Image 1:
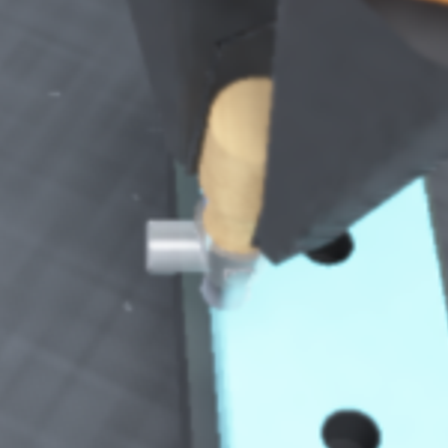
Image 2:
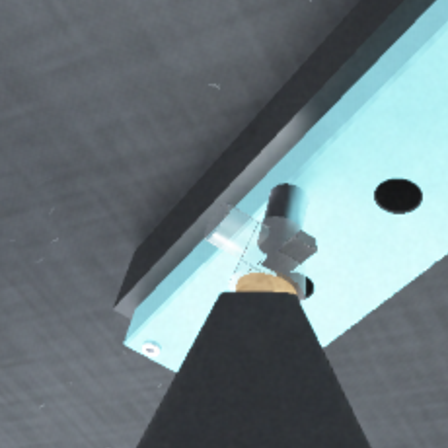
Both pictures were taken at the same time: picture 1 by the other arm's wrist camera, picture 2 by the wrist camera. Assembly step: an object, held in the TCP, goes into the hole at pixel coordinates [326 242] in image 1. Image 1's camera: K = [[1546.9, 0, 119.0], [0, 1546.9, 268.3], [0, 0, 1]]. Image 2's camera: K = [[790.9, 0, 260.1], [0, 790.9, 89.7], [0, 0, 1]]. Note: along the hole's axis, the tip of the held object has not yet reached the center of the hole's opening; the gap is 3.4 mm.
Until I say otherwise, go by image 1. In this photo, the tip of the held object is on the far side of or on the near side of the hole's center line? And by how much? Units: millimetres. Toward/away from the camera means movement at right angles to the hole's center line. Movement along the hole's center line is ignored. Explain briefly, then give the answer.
Image 1: tip at (226, 290), hole at (326, 242)
Image 2: tip at (289, 196), hole at (398, 196)
Let g be the gap along the axis, d the offset away from image 1's camera, and s the offset to the right in image 1
s ≈ -14.4 mm
In image 1 it looks -10.8 mm out along the axis: 0.6 g + 0.8 d + 0.04 s = -10.8
In image 2 it looks 0.7 mm out along the axis: 0.67 g - 0.45 d + 0.59 s = 0.7
Solving: g = 3.4 mm, d = -15.3 mm
Answer: Near side, 15.3 mm

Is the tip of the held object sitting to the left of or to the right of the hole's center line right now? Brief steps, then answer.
Tip at (226, 290), hole at (326, 242)
Gap along the axis ≈ 3.4 mm
Pushed straight in, it lands at (224, 302)
Its miss has a component of 88.9 px left
Scale that way ≈ 6.19 px/mm
Offset = 88.9 / 6.19 = 14.4 mm
Answer: Left

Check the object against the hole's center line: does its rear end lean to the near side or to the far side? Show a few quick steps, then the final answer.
Tip at (226, 290)
30 mm back along its center line: (246, 193)
If it were straight, that would be at (243, 173)
The difference has a component of 18.8 px to the near side
At about 5.56 px/mm, that's 18.8 / 5.56 = 3.4 mm
Its rear end leans asin(3.4 / 30) = 7° that way, so its tip points to the far side
Answer: Near side
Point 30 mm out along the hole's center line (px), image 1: (353, 125)
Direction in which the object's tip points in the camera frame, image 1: [-0.03, 0.47, 0.88]
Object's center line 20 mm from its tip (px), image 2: (269, 280)
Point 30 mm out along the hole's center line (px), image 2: (396, 319)
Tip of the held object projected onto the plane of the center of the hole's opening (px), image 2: (291, 184)

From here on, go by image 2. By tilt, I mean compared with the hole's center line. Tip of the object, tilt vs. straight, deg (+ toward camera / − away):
6°

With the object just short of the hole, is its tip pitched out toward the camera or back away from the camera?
Out toward the camera

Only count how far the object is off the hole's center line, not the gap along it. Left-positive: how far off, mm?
21.0 mm

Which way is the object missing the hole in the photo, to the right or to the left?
It's missing it to the left.
